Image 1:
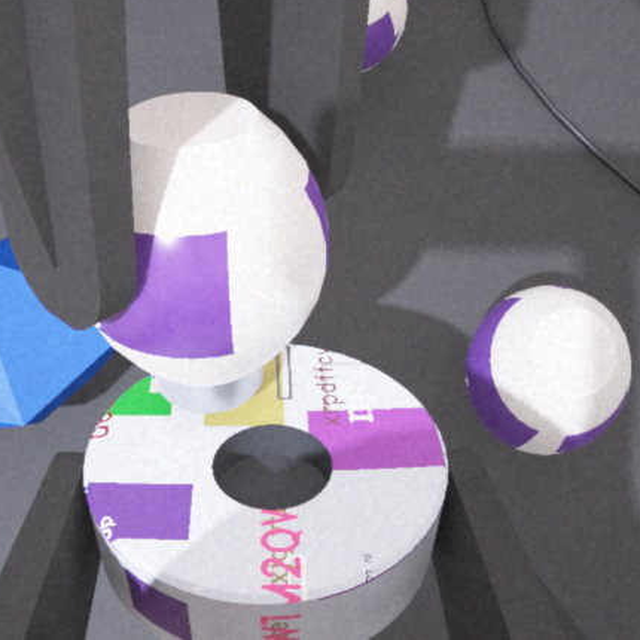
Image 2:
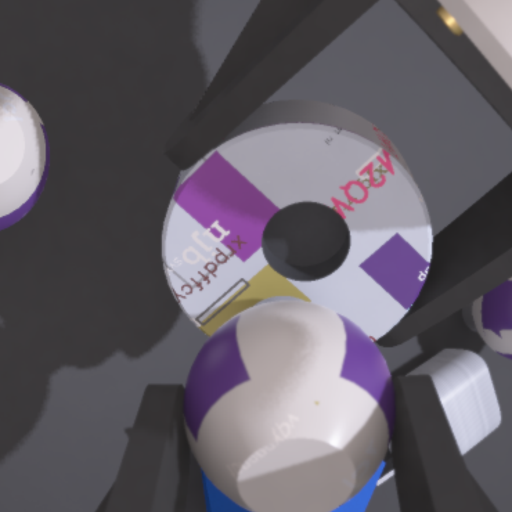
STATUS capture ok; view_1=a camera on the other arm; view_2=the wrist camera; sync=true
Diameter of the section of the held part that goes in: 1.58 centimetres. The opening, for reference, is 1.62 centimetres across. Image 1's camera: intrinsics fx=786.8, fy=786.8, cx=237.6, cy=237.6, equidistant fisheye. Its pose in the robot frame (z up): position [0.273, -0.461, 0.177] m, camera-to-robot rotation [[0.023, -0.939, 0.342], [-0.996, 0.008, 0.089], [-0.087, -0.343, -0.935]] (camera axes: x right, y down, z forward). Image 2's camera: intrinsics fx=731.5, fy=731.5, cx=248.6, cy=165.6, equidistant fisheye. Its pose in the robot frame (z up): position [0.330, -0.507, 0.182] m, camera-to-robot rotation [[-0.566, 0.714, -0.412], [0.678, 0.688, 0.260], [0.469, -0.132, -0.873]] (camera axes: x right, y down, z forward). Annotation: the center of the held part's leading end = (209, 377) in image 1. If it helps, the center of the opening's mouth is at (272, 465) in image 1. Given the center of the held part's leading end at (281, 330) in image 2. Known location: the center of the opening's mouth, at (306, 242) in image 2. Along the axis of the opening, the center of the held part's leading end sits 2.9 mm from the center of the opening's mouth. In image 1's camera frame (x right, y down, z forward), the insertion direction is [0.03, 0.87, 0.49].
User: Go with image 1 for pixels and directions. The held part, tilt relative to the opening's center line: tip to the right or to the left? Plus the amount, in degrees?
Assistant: right, 1°
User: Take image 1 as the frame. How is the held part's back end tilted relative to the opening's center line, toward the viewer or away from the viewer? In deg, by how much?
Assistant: toward, 2°
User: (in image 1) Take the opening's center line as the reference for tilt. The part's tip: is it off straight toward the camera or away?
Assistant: Away, by 2°.
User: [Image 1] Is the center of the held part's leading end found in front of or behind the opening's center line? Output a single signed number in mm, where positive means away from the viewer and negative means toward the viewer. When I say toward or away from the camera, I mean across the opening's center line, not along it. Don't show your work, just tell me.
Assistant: 15.5
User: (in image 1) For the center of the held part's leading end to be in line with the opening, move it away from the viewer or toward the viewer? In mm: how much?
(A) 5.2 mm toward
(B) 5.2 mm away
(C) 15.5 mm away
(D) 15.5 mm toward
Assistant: D
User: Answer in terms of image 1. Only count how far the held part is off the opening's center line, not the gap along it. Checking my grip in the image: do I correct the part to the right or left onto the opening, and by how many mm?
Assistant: Right, 8.2 mm
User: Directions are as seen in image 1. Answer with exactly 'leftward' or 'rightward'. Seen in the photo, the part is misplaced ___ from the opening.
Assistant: leftward
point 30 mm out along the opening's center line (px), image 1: (271, 275)
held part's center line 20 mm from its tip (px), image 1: (199, 264)
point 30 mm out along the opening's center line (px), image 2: (315, 334)
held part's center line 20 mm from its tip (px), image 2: (288, 394)
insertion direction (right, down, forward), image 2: [0.03, -0.35, 0.94]
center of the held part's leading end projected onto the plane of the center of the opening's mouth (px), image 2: (281, 322)
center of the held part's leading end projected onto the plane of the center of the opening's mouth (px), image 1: (210, 392)
